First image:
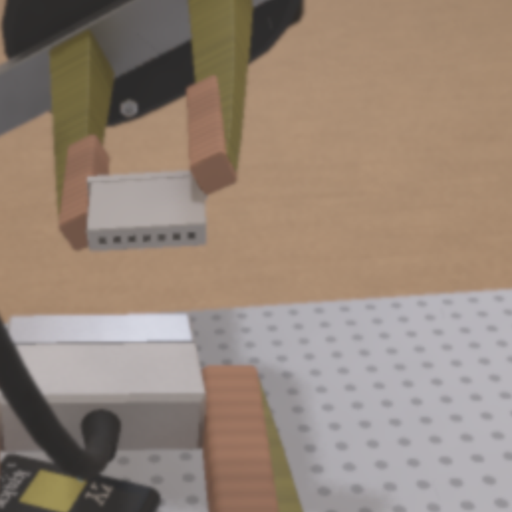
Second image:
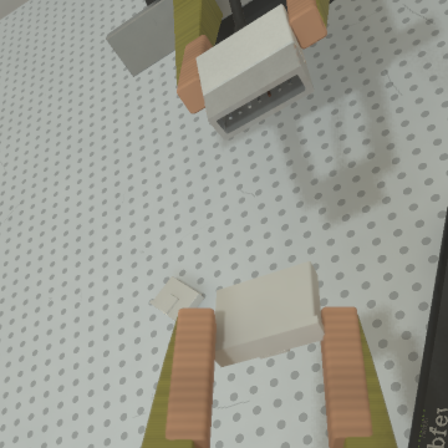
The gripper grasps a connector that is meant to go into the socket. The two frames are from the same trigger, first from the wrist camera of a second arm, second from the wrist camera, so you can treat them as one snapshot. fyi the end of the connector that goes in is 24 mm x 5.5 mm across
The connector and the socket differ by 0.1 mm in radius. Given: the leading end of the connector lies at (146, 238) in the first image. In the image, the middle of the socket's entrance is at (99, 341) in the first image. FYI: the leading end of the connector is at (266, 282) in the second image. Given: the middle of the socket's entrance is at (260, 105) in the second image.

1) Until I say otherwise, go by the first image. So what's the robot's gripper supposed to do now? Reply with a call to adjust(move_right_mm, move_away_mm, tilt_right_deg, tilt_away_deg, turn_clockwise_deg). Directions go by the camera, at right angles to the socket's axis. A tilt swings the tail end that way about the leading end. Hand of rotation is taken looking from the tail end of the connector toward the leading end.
adjust(-9.5, -2.9, -4, 15, -5)

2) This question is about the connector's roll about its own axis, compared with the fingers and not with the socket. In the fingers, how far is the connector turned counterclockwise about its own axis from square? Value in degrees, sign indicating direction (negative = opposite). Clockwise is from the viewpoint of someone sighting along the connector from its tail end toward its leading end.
24

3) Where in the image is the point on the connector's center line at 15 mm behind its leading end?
(147, 195)

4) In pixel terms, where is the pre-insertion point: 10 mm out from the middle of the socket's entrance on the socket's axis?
(99, 313)

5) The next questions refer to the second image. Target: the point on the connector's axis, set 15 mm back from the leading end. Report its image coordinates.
(267, 332)

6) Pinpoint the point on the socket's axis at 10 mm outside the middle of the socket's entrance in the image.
(267, 134)

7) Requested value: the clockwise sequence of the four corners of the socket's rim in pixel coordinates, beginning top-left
(215, 120), (297, 73), (306, 89), (227, 134)

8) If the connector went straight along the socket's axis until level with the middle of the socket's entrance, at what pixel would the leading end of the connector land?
(233, 128)

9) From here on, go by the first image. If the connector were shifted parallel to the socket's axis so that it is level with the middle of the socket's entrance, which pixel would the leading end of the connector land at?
(162, 353)

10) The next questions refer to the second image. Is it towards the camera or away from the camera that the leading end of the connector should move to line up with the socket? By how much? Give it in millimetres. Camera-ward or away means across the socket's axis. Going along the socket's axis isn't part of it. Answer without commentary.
towards, 5 mm
